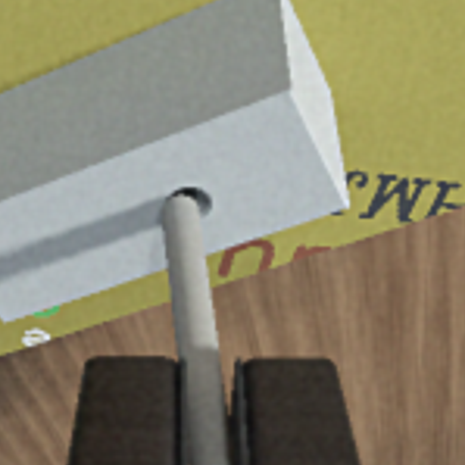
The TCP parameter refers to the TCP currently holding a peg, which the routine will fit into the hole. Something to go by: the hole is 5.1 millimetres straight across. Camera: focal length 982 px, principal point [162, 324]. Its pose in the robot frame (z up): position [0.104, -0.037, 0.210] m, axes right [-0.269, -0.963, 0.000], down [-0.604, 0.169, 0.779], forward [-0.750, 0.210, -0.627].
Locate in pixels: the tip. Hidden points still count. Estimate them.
[178, 206]

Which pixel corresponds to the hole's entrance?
[188, 204]

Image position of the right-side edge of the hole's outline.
[208, 204]

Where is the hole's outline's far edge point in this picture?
[189, 218]

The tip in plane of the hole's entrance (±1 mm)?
yes

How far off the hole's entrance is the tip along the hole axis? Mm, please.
0 mm

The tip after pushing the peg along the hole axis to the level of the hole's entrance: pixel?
[178, 205]

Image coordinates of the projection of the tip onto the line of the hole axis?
[188, 206]

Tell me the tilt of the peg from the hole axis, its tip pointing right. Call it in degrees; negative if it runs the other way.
-4.5

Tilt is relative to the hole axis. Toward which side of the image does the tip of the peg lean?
Left

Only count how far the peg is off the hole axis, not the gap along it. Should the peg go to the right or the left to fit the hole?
It should go to the right.

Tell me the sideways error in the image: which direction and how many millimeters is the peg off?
Left, 1 mm

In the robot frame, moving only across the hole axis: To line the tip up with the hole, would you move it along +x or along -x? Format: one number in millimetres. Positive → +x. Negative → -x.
0

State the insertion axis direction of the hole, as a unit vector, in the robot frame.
[0.00, 0.00, -1.00]

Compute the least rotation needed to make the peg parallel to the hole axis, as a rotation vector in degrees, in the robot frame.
[-5, 0, 0]

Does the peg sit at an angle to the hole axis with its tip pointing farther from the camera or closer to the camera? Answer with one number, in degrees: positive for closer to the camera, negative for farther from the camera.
-1.5

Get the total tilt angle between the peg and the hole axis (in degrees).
4.7
